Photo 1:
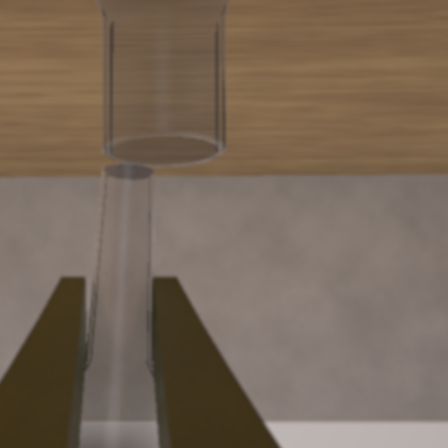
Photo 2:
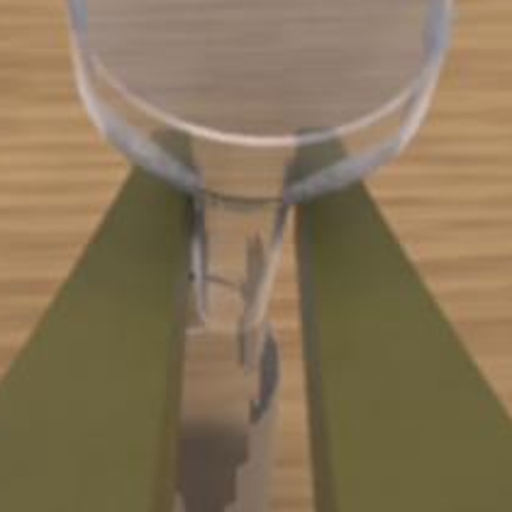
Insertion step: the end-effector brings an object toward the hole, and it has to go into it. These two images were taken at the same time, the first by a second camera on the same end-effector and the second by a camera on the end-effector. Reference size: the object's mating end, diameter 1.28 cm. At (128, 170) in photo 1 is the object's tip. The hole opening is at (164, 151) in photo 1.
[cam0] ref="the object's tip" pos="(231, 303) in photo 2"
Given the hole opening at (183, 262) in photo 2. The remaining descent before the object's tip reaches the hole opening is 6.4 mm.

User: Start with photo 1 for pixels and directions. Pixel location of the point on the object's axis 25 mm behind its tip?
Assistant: (122, 298)
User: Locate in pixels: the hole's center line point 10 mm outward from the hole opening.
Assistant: (164, 199)
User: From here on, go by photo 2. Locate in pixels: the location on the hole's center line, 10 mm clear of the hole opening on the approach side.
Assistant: (180, 231)
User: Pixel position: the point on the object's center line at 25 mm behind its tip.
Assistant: (239, 218)
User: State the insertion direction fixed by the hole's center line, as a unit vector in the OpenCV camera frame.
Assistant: [0.00, 0.52, 0.86]
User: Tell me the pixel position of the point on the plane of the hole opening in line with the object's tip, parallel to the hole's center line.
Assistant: (231, 321)
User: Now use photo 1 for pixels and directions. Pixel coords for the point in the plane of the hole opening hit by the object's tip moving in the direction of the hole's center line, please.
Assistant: (128, 137)
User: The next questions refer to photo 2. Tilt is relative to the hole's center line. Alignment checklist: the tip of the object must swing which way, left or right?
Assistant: right
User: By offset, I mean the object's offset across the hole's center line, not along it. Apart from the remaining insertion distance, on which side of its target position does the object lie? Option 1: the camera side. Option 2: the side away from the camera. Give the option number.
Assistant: 1
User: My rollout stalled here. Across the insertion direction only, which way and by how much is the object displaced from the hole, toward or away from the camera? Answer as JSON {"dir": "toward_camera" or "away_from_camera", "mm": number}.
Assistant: {"dir": "toward_camera", "mm": 10.6}
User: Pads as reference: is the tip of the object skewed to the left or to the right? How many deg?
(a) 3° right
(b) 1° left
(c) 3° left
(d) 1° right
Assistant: c
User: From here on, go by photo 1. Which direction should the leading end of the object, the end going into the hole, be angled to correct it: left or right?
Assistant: left
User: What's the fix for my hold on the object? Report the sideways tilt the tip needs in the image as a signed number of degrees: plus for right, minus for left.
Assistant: -3°
